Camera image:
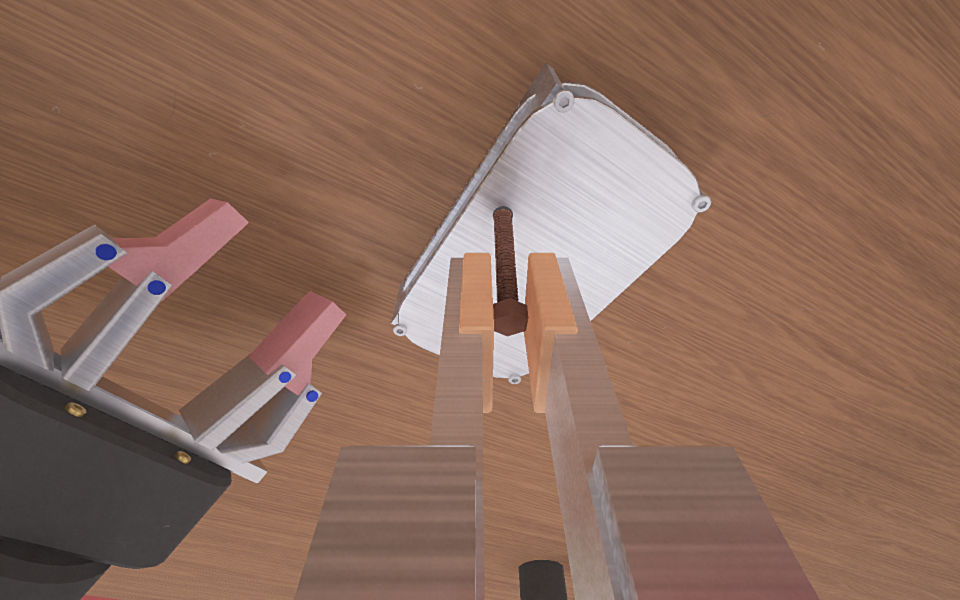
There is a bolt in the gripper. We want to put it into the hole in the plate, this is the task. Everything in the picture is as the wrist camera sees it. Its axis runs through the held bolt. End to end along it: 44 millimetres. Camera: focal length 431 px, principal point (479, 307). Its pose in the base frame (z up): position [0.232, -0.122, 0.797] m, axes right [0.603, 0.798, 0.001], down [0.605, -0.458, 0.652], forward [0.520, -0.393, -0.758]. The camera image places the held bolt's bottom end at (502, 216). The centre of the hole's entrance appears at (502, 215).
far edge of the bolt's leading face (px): (503, 223)
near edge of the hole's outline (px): (502, 206)
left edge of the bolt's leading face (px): (493, 216)
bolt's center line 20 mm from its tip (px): (505, 259)
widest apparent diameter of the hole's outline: 21 px
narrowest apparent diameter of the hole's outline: 18 px
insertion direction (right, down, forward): [0.00, -0.65, 0.76]
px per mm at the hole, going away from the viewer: 2.8
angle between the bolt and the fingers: 15°
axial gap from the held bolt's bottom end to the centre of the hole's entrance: 1 mm
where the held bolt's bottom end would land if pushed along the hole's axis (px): (502, 215)

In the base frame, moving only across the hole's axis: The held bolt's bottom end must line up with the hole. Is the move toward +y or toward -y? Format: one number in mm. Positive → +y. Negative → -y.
0

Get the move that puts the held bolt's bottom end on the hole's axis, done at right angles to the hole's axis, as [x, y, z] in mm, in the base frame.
[0.1, 0.0, 0.0]

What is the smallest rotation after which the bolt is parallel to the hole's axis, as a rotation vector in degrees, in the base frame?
[-6, -7, 0]

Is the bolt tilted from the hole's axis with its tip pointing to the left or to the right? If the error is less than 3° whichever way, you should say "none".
none

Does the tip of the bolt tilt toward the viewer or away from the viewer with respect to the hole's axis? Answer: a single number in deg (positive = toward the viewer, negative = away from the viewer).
+9

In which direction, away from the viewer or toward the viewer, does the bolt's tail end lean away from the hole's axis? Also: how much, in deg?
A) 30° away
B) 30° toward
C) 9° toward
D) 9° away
D
